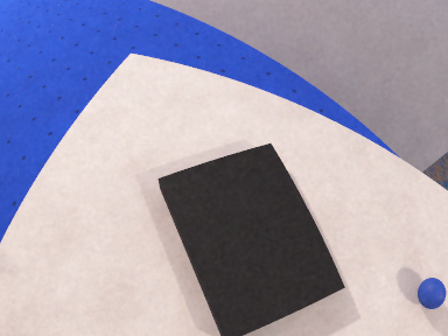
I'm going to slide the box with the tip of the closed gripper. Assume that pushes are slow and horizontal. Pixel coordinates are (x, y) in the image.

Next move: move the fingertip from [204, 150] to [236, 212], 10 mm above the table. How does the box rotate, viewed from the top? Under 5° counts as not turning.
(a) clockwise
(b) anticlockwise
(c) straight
c
